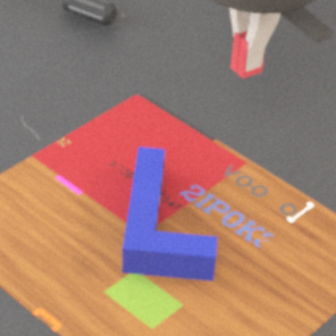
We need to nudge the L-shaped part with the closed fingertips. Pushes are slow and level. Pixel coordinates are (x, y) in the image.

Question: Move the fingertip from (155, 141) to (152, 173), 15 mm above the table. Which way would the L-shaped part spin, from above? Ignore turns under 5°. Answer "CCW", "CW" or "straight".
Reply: straight
